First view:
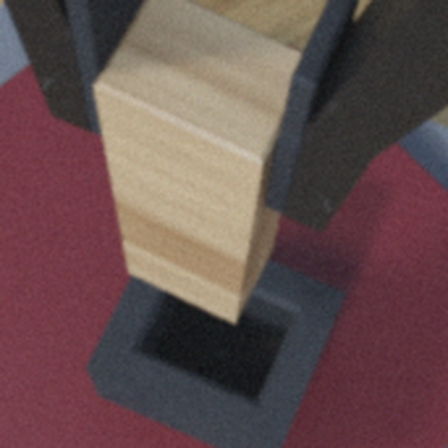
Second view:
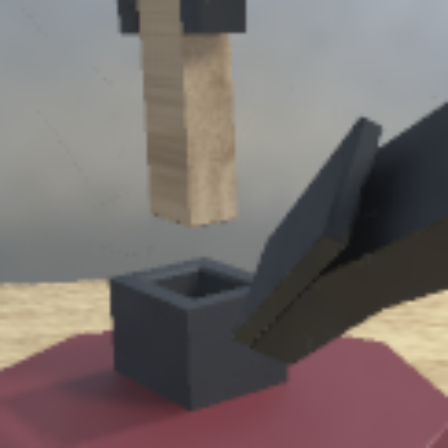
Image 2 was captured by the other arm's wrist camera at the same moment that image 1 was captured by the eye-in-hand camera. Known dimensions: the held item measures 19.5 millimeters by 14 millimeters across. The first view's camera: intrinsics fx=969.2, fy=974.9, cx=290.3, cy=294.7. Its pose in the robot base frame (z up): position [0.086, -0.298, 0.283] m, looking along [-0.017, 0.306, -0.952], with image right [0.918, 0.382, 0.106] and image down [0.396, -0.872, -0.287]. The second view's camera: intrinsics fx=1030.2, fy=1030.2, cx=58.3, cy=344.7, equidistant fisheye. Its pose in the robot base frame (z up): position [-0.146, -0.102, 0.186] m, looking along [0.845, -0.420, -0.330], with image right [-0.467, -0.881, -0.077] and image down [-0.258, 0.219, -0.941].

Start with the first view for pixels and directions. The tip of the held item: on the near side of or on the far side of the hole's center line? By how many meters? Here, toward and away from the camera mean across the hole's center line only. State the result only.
far side, 0.0061 m
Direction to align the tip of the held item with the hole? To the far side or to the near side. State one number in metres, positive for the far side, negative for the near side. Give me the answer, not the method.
-0.0061
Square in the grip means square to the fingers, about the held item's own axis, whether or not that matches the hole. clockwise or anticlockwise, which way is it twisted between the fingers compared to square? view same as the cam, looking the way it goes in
clockwise
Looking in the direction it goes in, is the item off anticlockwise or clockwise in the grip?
clockwise
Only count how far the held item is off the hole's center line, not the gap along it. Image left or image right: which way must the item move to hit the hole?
Image right
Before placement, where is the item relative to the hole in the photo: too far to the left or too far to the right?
It's too far to the left.
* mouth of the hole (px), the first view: x=218, y=329
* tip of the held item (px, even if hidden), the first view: x=200, y=262
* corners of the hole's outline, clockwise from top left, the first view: x=180, y=261, x=296, y=311, x=258, y=399, x=139, y=347
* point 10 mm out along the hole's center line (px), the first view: x=221, y=314
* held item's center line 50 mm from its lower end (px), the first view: x=205, y=126
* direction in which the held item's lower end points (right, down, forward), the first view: [-0.10, 0.29, 0.95]
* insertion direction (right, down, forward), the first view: [-0.11, 0.29, 0.95]
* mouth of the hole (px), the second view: x=196, y=281
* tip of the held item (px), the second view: x=193, y=217
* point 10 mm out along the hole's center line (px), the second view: x=195, y=245
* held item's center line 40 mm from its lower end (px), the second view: x=185, y=62
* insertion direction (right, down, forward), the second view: [0.08, 0.94, 0.33]
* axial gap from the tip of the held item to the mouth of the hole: 0.0192 m
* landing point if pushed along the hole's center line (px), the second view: x=196, y=289
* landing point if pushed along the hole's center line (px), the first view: x=198, y=295
